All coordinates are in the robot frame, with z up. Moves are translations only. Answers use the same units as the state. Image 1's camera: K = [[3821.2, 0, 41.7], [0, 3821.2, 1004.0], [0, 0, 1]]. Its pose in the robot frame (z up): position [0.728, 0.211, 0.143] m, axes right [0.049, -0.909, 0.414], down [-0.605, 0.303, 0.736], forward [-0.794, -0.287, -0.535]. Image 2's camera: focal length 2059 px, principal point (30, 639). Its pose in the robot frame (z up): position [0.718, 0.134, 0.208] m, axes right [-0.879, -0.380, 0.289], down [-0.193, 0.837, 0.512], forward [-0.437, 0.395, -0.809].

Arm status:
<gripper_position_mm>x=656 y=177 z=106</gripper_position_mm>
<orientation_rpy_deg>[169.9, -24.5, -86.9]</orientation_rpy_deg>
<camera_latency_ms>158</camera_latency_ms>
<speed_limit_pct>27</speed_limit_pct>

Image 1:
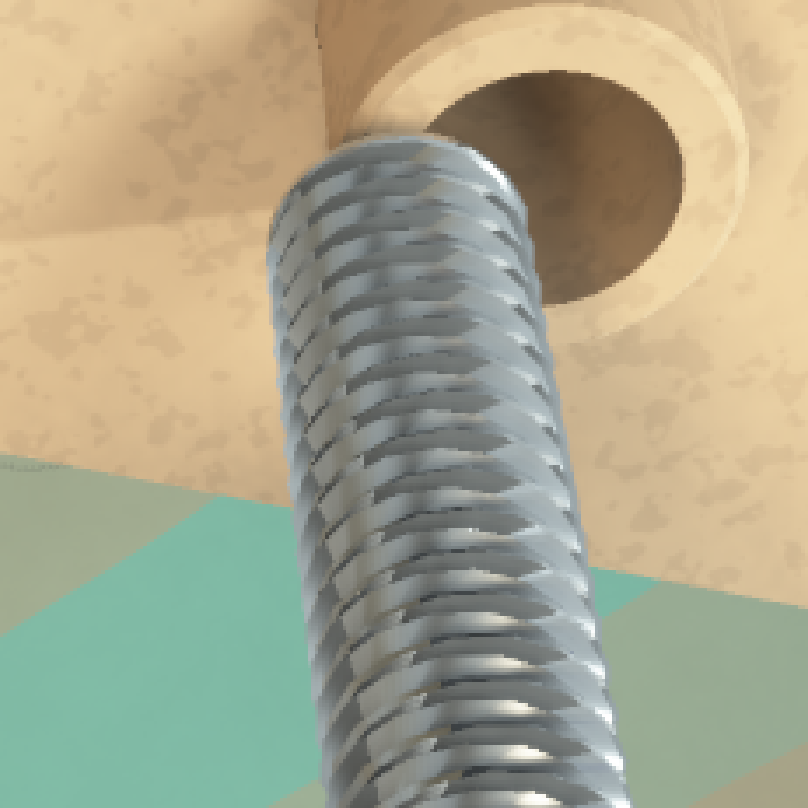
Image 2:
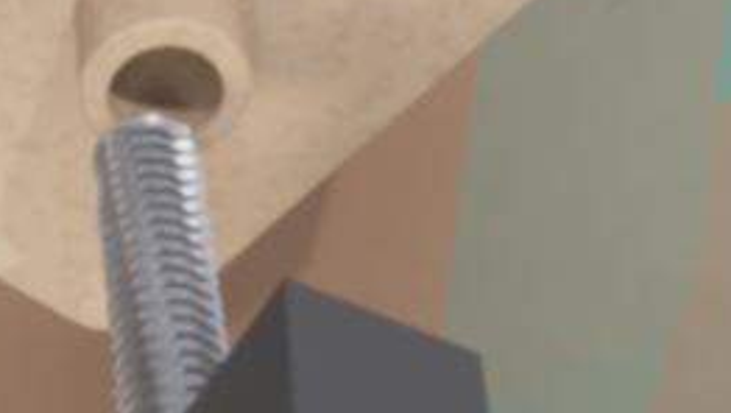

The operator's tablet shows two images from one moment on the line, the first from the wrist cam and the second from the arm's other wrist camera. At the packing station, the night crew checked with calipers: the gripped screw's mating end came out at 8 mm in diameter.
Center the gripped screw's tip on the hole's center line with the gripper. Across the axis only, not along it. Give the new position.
x=657 y=173 z=108
